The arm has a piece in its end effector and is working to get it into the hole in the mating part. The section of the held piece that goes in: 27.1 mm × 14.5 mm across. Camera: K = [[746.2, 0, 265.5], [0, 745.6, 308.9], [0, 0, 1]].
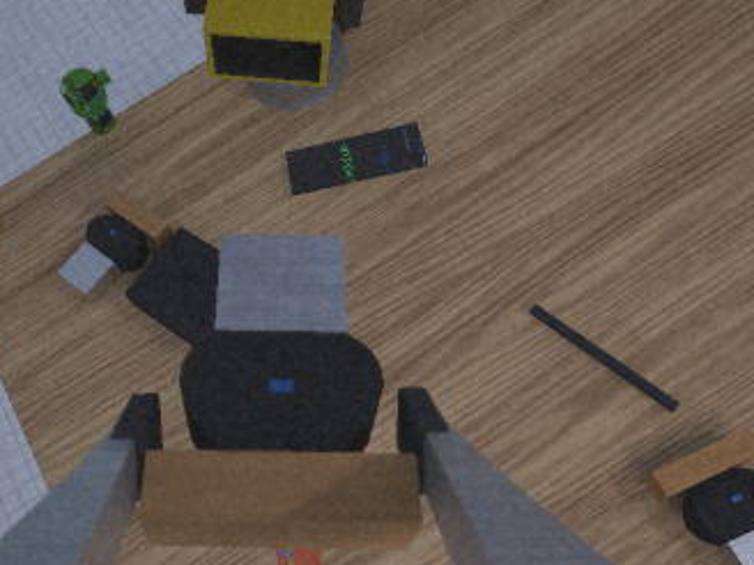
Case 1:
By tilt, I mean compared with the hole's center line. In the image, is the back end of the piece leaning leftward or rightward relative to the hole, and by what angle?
Rightward, 4°
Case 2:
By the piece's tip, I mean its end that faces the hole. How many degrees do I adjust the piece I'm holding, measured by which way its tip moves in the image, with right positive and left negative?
4°
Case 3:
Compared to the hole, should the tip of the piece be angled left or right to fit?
Right.
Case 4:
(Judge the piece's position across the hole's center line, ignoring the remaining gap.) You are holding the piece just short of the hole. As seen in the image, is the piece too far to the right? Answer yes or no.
Yes
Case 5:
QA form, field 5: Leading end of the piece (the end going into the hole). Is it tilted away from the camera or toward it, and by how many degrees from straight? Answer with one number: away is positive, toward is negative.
15°
